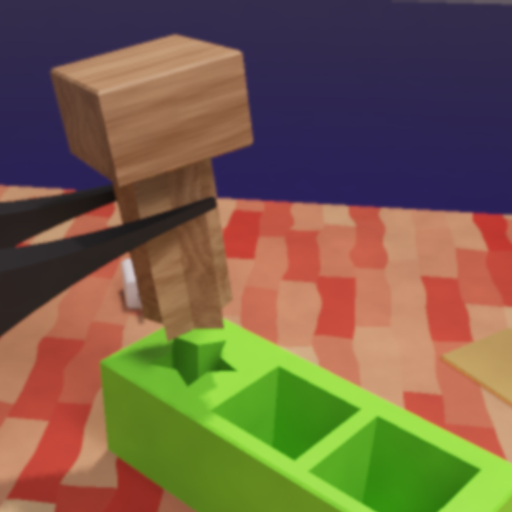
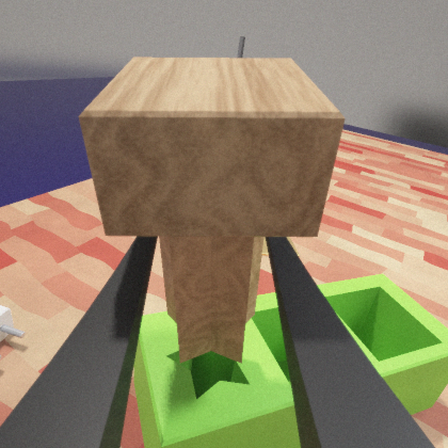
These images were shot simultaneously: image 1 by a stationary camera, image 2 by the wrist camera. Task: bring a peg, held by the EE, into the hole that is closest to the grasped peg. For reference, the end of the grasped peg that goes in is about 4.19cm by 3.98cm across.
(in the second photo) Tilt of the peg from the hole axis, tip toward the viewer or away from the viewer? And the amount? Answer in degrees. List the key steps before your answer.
If it were straight, the peg would be seen about 43° from end-on
It's seen about 35° from end-on
Its tail end leans 43 - 35 = 8° toward the viewer, so its tip points away from the viewer
So: Away, 8°
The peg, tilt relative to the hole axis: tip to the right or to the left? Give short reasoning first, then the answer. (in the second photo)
Tip at [211, 328]
50 mm back along its center line: [211, 247]
If it were straight, that would be at [225, 237]
The difference has a component of 12.0 px to the left
At about 2.57 px/mm, that's 12.0 / 2.57 = 4.7 mm
Its tail end leans asin(4.7 / 50) = 5° that way, so its tip points to the right
So: Right
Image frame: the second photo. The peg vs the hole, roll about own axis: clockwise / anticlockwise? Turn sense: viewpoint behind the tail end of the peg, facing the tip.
Clockwise
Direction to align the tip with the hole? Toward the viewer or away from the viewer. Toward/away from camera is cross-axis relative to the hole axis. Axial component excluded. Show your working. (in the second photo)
The second photo: tip at [211, 328], hole at [210, 358]
The first photo: tip at [190, 318], hole at [194, 358]
Let g be the gap along the axis, d the offset away from the second photo's camera, and s the offset to the right in the second photo
s ≈ -2.3 mm
In the second photo it looks 12.5 mm out along the axis: 0.63 g + 0.78 d + 0.01 s = 12.5
In the first photo it looks -1.7 mm across the axis (right is positive): 0.95 d + 0.31 s = -1.7
Solving: g = 21.2 mm, d = -1.0 mm
So: Away
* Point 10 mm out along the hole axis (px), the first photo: [194, 341]
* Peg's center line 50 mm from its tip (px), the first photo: [171, 215]
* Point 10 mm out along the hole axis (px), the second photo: [213, 344]
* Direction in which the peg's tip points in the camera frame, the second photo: [-0.01, 0.83, 0.56]
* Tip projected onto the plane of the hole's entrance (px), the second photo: [206, 359]
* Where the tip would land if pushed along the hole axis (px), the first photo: [191, 356]
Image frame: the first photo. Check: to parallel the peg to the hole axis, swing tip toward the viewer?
No
